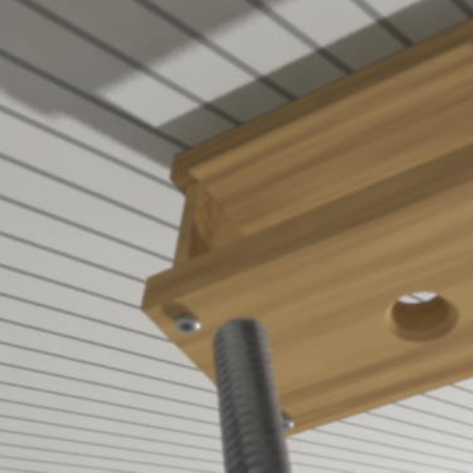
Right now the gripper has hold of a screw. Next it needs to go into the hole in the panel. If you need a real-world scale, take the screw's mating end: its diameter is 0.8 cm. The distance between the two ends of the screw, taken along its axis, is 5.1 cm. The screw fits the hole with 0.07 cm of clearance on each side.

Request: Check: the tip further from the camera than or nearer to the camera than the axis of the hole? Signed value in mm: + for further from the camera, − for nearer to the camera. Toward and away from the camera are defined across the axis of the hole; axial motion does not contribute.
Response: -9.8
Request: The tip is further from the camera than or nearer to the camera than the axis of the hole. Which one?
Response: Nearer
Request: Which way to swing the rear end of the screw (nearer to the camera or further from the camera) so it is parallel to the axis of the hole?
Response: Further
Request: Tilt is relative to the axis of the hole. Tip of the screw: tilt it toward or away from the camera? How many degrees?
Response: Toward, 5°
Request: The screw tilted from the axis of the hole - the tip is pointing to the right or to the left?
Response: Left
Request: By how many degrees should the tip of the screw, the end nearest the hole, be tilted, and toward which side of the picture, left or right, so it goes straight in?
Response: 11° to the right
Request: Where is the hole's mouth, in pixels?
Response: (421, 318)
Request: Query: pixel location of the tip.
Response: (239, 336)
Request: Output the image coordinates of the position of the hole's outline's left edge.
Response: (391, 319)
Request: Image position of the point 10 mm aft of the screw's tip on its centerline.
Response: (248, 399)
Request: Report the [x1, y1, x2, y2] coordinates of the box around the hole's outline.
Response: [391, 297, 451, 337]
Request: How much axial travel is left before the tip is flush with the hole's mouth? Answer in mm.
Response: 9.3 mm
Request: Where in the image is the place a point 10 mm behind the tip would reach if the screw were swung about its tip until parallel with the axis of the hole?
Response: (234, 405)
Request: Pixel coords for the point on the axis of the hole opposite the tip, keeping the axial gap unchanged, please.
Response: (432, 373)
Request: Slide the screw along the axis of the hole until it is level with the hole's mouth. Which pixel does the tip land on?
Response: (243, 282)
